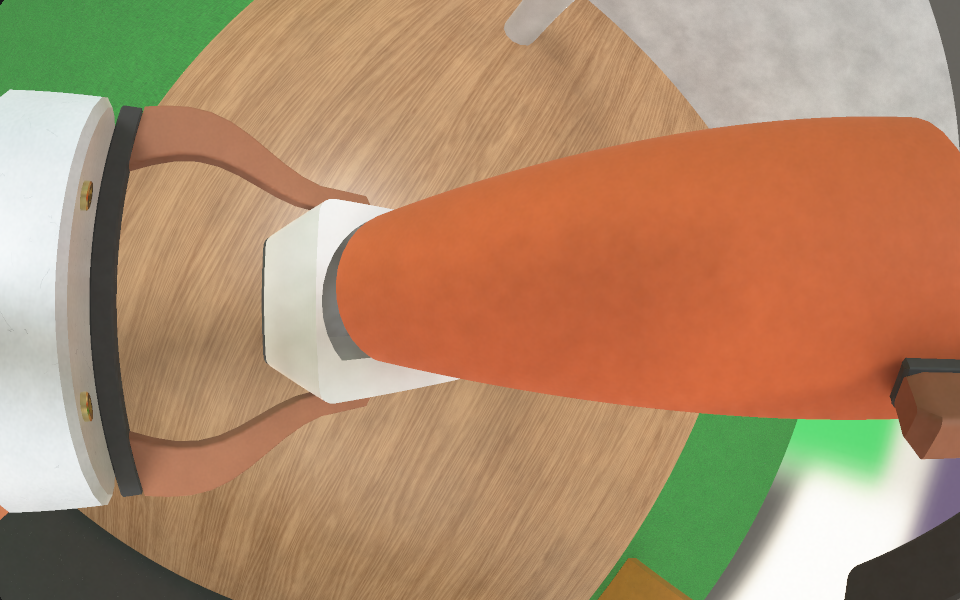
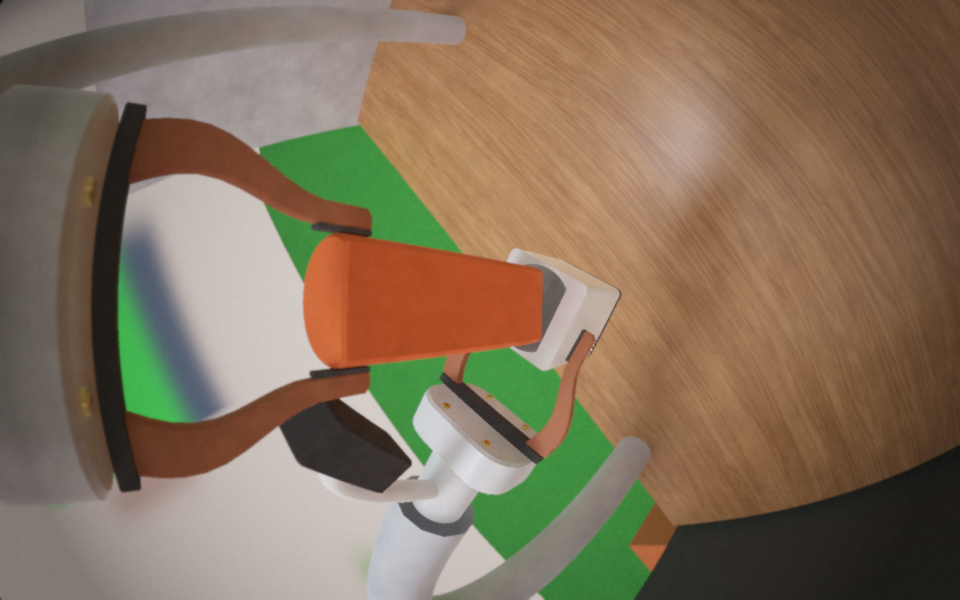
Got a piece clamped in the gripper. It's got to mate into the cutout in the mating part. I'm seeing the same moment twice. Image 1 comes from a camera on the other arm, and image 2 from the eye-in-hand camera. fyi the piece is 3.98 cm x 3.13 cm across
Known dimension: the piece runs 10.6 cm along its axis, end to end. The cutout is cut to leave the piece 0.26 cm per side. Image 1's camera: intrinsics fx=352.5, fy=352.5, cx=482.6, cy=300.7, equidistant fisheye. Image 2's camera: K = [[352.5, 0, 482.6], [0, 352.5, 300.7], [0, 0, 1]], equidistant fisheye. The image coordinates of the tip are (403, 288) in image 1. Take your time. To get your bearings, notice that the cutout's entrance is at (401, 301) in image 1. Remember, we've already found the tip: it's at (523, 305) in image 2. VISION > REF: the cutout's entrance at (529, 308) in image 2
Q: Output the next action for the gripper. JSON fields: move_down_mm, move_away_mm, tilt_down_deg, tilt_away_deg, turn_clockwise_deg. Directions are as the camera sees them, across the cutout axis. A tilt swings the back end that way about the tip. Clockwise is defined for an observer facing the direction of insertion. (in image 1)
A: {"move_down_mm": 3.2, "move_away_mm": 0.0, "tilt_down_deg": 1, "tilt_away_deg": 0, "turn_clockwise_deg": 27}
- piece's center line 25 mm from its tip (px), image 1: (474, 284)
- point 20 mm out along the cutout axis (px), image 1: (454, 301)
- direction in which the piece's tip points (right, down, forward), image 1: [-0.75, 0.01, 0.66]
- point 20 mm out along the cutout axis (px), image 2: (507, 308)
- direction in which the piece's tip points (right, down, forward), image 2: [0.63, 0.02, 0.78]
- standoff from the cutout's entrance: 1 mm
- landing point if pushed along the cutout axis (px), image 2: (524, 305)
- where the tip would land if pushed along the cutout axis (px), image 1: (401, 288)
